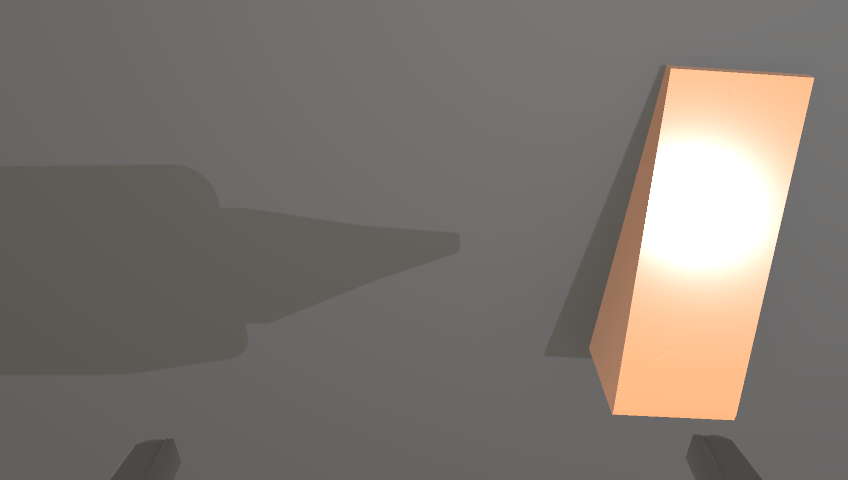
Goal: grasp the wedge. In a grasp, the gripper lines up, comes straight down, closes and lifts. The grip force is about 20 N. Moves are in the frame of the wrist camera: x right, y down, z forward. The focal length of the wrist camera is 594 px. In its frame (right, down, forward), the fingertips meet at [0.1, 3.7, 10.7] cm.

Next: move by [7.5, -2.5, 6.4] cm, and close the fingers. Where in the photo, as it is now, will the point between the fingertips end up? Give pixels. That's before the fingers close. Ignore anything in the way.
[688, 282]

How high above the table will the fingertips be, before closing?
1.1 cm

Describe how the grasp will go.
It's held firmly, and lifts cleanly.
